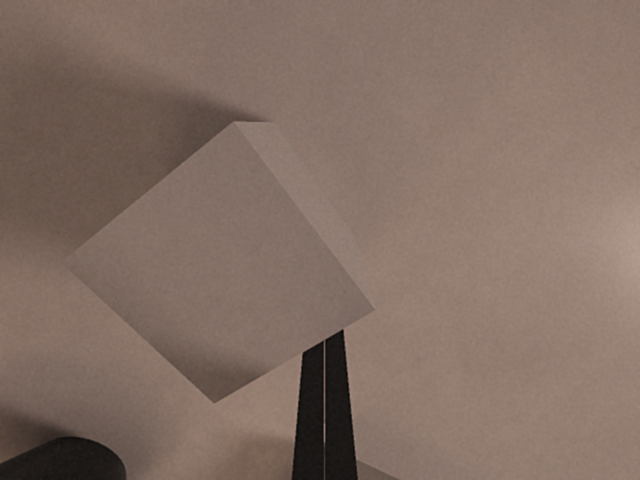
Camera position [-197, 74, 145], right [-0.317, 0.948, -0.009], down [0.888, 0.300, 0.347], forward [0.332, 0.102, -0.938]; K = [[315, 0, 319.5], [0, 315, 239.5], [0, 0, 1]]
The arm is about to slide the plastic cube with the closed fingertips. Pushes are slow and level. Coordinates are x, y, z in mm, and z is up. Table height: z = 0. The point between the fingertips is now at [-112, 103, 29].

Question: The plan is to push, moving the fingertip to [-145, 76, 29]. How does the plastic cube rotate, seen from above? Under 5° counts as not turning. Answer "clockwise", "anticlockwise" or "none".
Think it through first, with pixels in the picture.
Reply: The push goes from [324, 337] to [286, 256].
In the picture, it goes mostly up.
The center of mass is at [247, 246].
The push's line passes right of the center of mass.
Pushing up, right of the center of mass, turns it counterclockwise.
Answer: anticlockwise
